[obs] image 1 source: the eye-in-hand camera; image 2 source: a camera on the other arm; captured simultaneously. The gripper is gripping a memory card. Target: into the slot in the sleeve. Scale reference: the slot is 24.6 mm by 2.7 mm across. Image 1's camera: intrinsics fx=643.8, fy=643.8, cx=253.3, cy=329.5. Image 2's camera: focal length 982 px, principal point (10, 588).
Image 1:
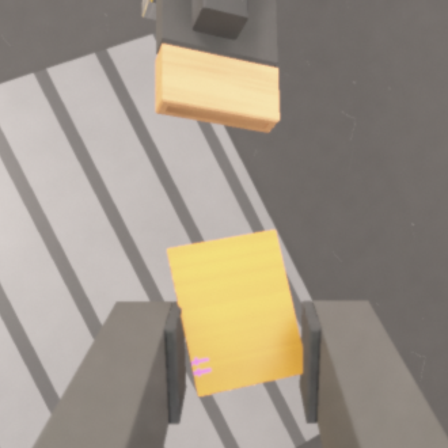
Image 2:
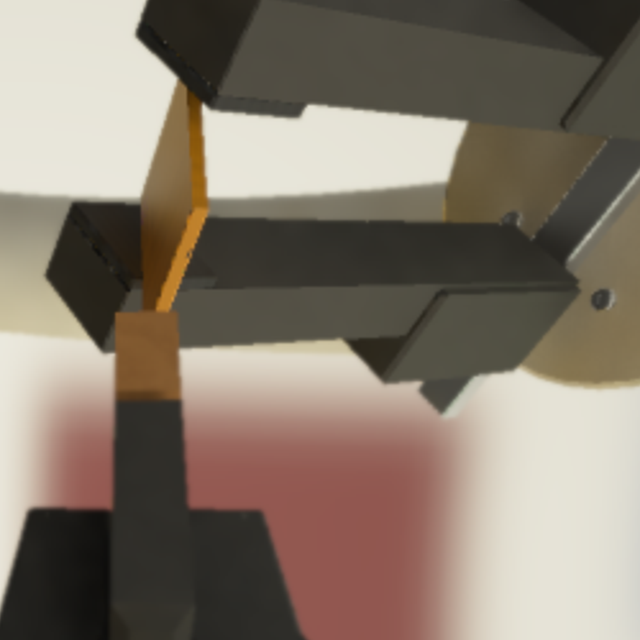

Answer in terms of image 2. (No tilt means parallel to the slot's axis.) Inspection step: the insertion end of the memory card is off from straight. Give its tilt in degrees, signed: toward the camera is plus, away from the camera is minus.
-12°

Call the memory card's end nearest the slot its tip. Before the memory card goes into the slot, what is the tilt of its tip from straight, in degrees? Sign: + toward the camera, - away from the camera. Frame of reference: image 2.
-12°

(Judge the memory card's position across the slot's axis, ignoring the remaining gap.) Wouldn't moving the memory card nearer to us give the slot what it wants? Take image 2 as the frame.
Yes

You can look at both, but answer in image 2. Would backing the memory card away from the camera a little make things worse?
Yes

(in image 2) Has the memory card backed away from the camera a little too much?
Yes

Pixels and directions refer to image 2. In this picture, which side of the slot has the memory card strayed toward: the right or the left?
It has strayed toward the right.

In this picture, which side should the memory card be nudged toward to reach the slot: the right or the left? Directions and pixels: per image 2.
It should be nudged toward the left.

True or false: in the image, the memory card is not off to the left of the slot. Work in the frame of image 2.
True
